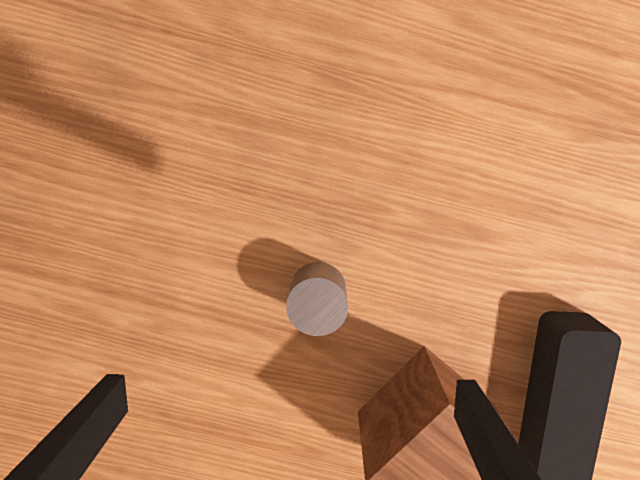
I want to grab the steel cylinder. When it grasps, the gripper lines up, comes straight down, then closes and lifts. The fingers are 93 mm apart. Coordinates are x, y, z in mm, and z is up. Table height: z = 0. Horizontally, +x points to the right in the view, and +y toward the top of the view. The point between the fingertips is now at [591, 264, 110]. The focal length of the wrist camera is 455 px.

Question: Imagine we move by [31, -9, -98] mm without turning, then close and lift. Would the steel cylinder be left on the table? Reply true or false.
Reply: false
